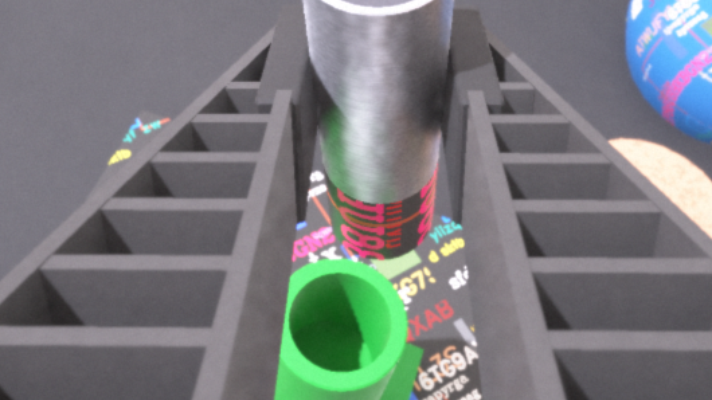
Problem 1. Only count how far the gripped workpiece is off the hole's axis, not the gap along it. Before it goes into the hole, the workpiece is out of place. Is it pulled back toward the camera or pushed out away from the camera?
Pushed out

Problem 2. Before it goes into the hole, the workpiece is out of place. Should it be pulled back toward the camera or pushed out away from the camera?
Pulled back

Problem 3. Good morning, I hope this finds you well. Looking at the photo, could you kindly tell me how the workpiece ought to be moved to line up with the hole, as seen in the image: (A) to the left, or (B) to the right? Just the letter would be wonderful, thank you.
A

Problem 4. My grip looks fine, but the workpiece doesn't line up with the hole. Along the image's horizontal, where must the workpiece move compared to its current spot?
To the left of it.

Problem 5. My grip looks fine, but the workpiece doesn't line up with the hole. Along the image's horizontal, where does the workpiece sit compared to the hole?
To the right of it.

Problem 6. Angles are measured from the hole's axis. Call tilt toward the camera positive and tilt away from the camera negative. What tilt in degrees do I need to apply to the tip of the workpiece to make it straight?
+4.1°

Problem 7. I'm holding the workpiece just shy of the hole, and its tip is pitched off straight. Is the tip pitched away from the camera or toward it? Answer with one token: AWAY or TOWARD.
AWAY

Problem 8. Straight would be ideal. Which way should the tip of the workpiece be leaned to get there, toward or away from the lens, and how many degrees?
Toward the lens, 4.1°

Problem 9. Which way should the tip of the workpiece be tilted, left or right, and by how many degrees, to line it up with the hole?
Left, 8.4 degrees
